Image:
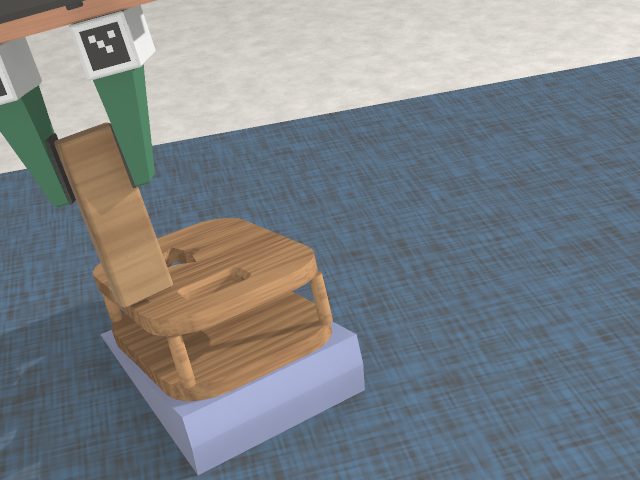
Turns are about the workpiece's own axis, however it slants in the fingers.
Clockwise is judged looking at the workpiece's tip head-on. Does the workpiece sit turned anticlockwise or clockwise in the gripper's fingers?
clockwise
